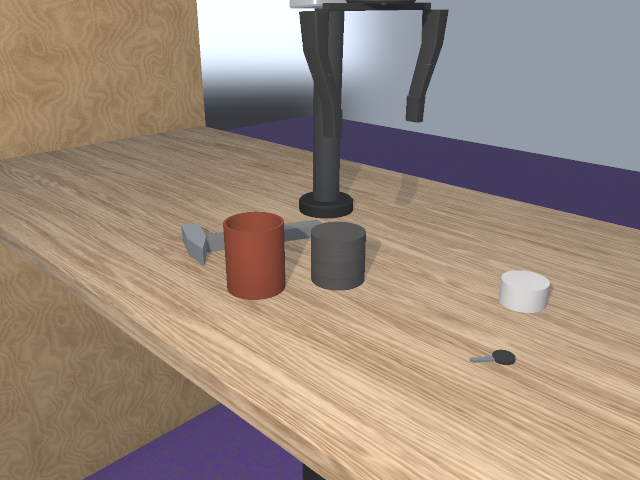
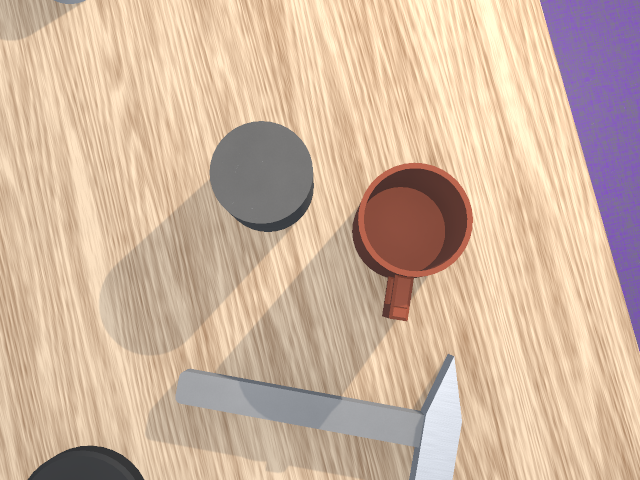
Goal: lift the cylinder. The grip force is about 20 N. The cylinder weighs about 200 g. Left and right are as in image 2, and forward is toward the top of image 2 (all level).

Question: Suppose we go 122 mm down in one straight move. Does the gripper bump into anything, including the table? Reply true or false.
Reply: false
